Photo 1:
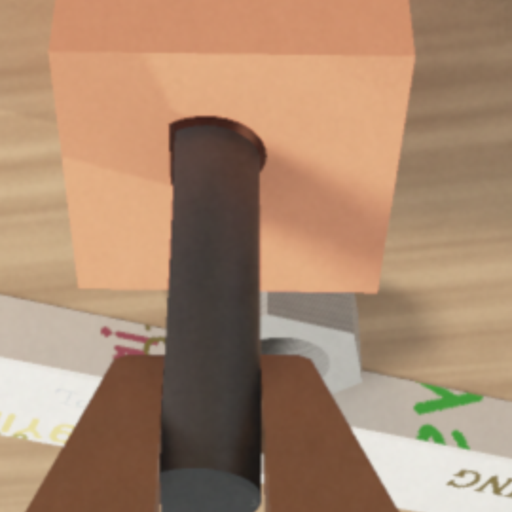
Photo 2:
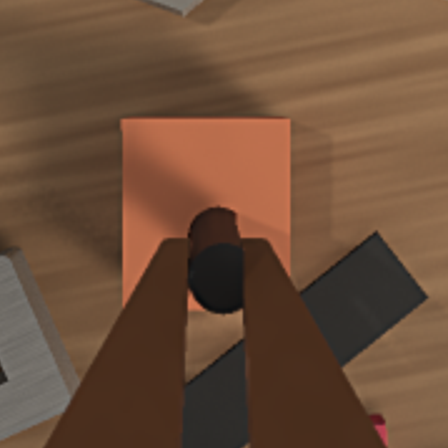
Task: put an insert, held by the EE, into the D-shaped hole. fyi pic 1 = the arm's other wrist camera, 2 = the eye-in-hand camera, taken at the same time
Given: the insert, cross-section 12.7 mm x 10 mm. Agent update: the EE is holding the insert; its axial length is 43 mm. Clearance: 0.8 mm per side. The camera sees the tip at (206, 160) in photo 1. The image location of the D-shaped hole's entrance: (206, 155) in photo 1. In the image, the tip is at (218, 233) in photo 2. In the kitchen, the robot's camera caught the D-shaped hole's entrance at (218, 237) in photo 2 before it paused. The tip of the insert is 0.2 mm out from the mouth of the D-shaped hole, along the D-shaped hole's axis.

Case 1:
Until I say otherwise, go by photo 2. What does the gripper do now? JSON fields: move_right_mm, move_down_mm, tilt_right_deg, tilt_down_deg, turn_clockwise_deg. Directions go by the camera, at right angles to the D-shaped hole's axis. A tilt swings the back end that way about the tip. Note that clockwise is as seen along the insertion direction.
{"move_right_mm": 0.0, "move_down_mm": 0.8, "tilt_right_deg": 0, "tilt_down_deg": 0, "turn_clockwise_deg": 0}
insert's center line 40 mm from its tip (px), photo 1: (198, 467)
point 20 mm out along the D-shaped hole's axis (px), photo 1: (202, 295)
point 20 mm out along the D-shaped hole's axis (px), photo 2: (220, 255)
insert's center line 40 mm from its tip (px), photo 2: (222, 274)
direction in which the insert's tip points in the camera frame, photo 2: [-0.02, -0.02, 1.00]
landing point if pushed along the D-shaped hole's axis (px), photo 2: (218, 233)
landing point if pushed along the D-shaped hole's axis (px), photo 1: (206, 159)
